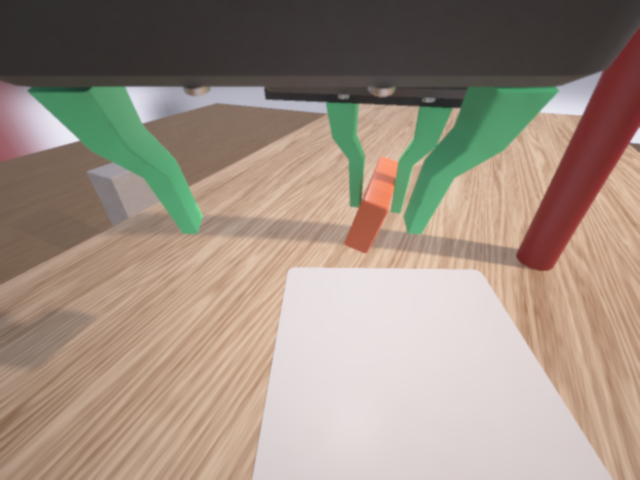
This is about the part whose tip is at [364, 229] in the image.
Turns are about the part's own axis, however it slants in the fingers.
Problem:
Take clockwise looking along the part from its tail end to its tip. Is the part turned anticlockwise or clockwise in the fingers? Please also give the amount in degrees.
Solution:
15.9° anticlockwise

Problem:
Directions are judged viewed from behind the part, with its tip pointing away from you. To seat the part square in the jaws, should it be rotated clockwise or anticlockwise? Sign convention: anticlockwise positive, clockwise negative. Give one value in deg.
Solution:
-15.9

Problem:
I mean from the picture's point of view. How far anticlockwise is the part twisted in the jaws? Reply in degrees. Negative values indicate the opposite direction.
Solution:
-15.9

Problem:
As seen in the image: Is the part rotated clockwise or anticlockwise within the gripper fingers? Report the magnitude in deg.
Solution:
15.9° clockwise
